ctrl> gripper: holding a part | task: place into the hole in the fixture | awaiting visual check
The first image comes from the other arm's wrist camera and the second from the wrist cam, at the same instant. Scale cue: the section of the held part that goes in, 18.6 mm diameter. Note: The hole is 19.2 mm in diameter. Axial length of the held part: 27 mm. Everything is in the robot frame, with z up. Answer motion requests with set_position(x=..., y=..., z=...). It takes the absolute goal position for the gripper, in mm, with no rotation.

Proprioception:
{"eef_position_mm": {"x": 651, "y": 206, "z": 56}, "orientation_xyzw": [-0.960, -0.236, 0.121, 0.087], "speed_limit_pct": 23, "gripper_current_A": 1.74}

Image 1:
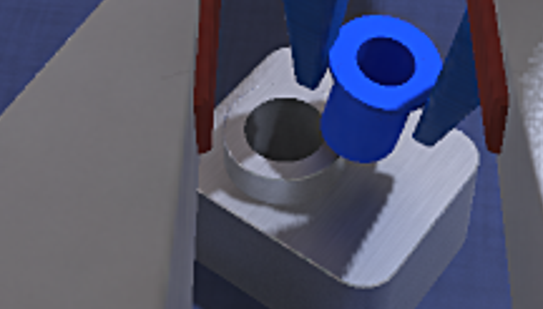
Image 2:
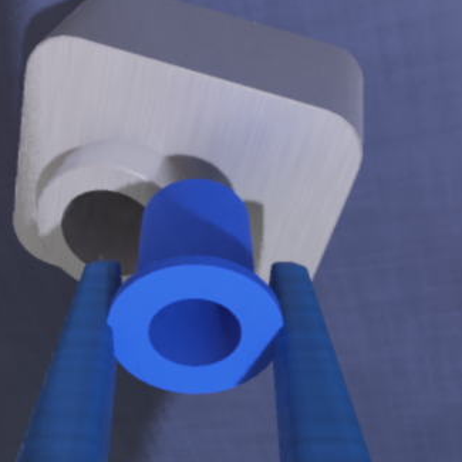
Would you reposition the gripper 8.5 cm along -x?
set_position(x=566, y=206, z=56)
